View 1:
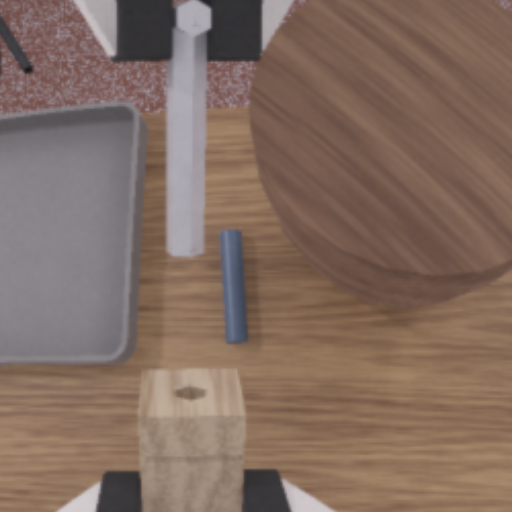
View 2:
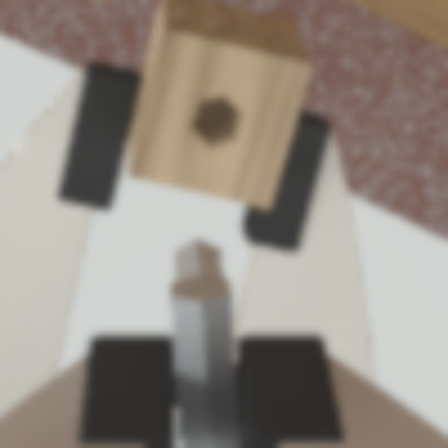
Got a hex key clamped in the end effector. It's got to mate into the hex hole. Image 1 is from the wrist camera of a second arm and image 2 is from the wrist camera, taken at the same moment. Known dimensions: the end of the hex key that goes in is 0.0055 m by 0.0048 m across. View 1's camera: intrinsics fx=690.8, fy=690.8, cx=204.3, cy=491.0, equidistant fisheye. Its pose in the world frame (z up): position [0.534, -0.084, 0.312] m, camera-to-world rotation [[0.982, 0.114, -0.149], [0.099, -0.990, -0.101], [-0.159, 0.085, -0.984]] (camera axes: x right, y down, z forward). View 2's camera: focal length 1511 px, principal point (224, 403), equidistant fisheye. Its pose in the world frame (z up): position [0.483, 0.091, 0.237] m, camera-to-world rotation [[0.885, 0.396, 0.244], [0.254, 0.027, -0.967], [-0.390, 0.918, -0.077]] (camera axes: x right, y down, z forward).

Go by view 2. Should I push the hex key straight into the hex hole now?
No. Roll the hex key 17° clockwise, as seen from its back end. Shift the hex key 3 mm right and 7 mm closer to the camera. Then slide it straight in.
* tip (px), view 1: (185, 254)
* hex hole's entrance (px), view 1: (190, 391)
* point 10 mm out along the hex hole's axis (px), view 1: (190, 337)
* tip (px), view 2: (198, 261)
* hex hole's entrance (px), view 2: (217, 120)
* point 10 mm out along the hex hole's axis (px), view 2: (220, 147)
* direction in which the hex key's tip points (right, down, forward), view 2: [-0.04, -0.47, 0.88]
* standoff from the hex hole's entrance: 26 mm
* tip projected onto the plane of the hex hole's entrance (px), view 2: (194, 175)
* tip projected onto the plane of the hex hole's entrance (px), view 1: (185, 410)
